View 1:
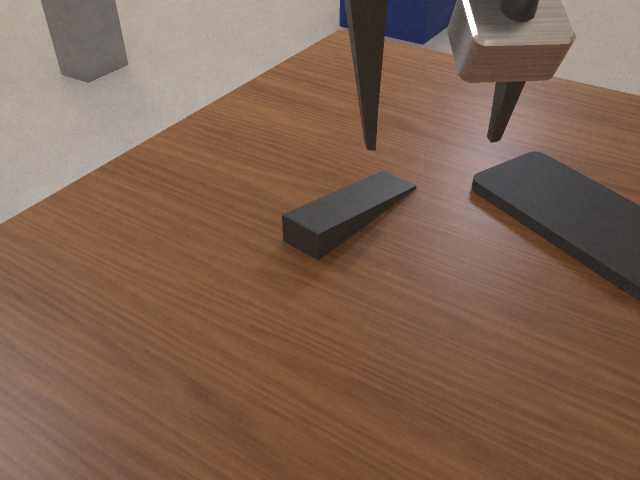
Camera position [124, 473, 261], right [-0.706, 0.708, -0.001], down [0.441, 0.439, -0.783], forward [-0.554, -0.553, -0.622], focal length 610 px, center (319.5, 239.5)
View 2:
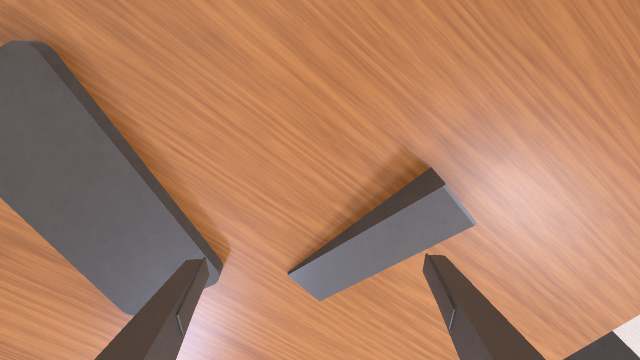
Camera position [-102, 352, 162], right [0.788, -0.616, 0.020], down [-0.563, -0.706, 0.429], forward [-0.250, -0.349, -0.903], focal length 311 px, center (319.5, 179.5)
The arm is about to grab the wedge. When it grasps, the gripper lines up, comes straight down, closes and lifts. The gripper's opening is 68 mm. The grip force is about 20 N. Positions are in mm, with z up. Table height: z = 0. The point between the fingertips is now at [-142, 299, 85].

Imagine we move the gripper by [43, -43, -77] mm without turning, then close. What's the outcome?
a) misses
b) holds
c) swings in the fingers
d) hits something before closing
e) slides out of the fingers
e

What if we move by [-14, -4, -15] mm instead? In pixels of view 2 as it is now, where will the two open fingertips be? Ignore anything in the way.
[201, 264] and [383, 261]

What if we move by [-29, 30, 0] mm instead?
[68, 253] and [292, 250]

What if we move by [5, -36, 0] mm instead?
[294, 321] and [487, 317]

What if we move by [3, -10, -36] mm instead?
[255, 219] and [414, 217]
